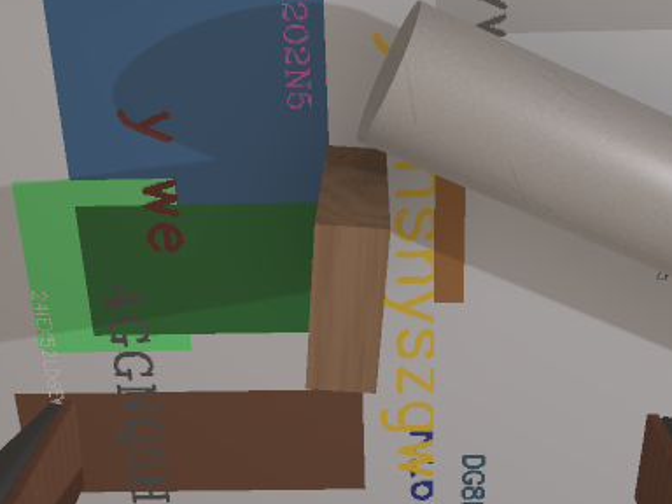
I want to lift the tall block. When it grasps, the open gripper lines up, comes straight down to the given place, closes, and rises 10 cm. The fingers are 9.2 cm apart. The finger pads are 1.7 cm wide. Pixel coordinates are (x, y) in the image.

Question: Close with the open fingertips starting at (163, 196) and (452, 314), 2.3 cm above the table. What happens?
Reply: It's held firmly, and lifts cleanly.
